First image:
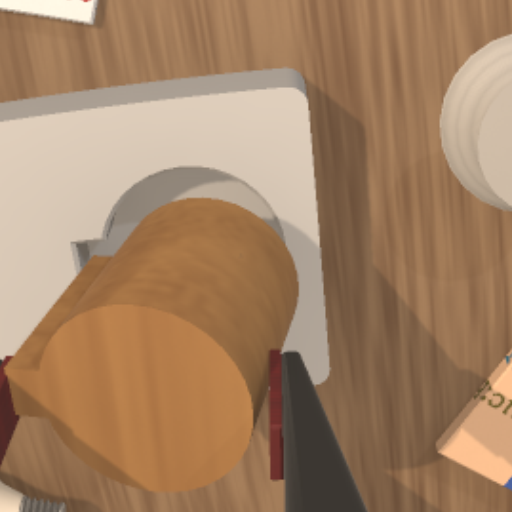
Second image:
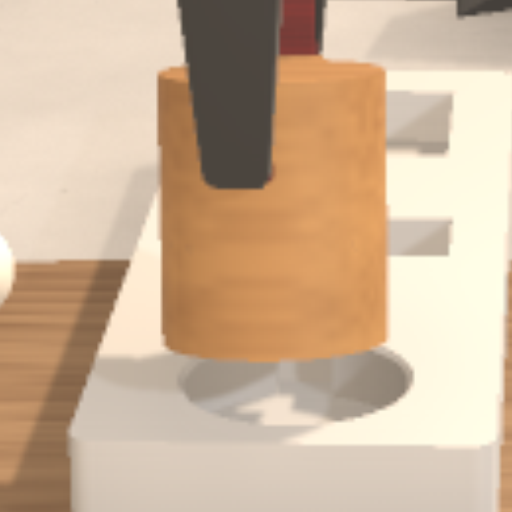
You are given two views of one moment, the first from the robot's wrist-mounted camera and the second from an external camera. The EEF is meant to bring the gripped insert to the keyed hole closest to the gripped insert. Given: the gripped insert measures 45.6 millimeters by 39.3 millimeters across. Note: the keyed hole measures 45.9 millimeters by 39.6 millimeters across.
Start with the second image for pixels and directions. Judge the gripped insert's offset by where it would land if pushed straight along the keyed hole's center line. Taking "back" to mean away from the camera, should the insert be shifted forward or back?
back

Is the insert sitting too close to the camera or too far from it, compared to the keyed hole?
Too close

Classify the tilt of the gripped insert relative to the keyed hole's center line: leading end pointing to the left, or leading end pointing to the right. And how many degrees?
right, 0.1°

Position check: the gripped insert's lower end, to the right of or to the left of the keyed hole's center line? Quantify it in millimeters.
left, 3.4 mm

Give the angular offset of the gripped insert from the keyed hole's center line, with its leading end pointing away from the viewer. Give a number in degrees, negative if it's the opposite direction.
-11.2

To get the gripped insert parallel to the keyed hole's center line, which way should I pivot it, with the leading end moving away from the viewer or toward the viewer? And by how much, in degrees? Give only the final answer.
away, 11.2°

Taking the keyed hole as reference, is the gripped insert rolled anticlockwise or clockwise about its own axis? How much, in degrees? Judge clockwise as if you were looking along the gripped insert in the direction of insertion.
clockwise, 4.2°
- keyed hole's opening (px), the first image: (192,254)
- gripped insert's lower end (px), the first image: (208,282)
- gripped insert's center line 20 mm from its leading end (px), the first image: (183,328)
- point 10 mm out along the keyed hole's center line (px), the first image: (189,273)
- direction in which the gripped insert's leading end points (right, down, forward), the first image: [0.18, -0.53, 0.83]
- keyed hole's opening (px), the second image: (295,377)
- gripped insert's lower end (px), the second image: (275,339)
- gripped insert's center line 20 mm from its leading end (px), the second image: (273,225)
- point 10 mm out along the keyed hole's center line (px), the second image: (295,324)
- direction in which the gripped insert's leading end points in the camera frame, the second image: [0.01, 1.00, 0.08]
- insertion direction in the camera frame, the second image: [0.00, 0.96, 0.28]
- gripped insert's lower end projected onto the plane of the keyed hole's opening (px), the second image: (276,385)
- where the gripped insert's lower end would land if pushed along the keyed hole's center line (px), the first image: (210,265)

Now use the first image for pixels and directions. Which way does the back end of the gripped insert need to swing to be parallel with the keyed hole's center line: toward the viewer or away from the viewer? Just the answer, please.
toward
